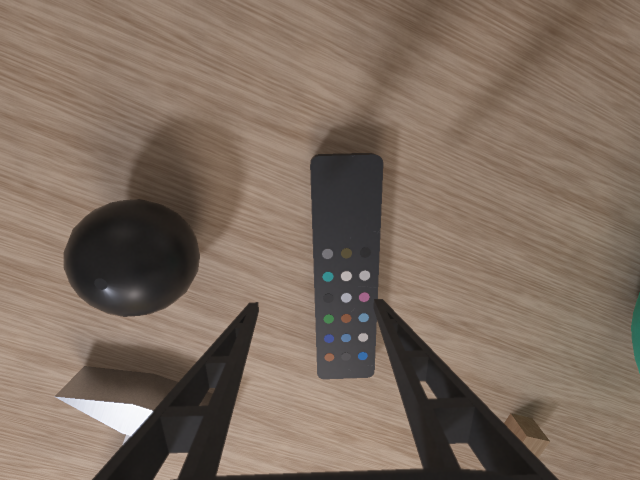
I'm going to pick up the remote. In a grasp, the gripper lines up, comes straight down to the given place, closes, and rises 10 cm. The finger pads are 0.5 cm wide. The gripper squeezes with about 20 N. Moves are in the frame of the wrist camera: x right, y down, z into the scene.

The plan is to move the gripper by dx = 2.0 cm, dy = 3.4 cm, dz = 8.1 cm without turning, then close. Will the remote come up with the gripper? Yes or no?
Yes
